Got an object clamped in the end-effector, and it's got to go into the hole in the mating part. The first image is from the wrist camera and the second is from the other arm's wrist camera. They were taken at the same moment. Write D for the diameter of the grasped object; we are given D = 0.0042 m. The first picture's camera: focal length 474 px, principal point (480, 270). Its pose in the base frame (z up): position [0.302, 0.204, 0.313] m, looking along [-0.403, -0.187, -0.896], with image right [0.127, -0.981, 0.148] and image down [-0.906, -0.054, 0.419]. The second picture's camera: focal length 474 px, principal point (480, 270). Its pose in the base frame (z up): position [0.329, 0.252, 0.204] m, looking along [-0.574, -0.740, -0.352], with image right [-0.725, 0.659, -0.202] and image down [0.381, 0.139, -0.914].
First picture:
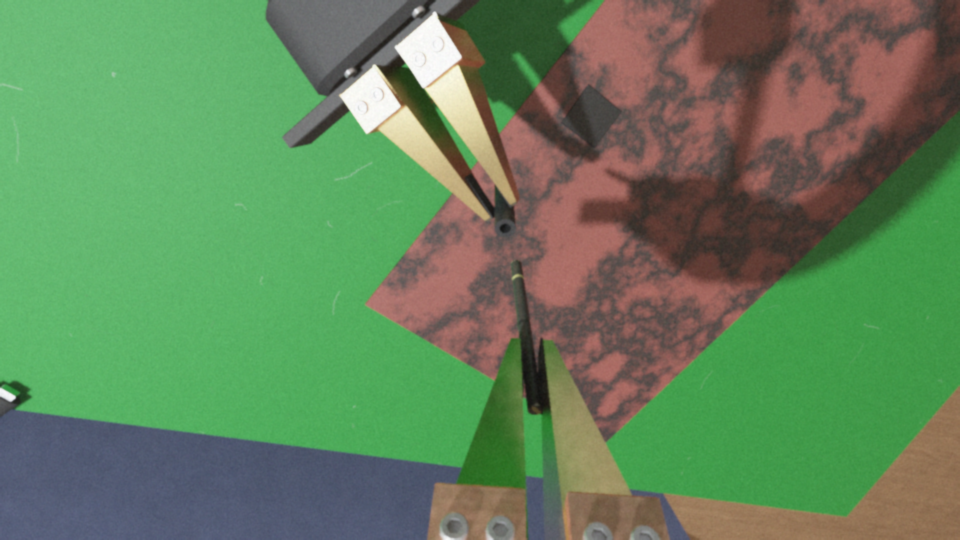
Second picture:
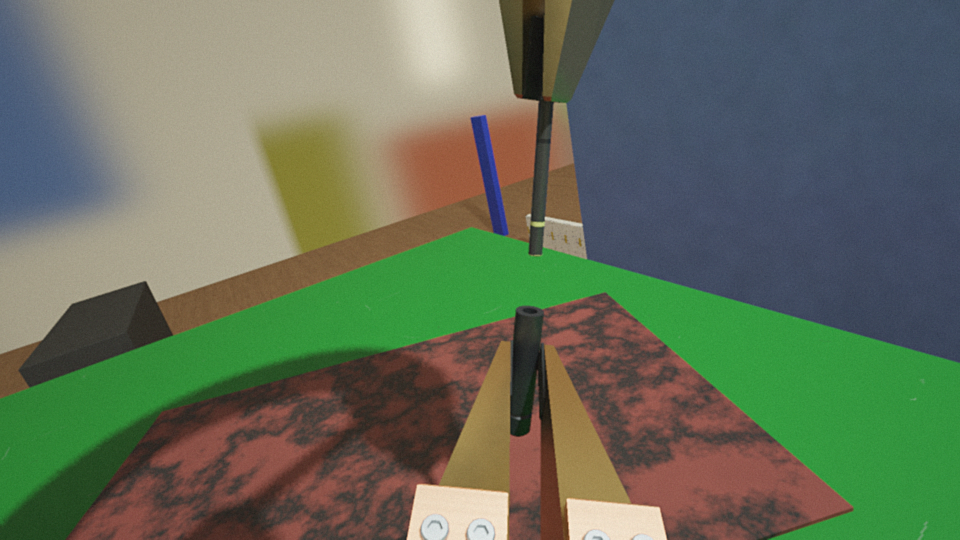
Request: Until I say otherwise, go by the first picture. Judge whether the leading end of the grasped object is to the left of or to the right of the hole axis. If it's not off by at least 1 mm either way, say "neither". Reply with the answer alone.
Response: right

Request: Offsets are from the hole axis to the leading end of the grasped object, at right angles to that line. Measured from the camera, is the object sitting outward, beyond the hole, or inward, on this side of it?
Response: Outward

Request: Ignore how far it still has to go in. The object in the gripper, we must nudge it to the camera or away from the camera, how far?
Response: To the camera, 6.4 mm.
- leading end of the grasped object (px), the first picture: (516, 264)
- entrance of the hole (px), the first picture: (505, 228)
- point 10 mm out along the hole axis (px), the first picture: (505, 242)
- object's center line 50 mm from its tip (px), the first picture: (529, 367)
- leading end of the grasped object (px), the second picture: (535, 254)
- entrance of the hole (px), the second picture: (529, 310)
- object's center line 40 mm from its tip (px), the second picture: (545, 113)
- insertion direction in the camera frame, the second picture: [-0.07, 0.95, 0.30]
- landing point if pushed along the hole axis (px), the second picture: (530, 301)
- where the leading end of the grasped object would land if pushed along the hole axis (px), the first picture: (514, 241)
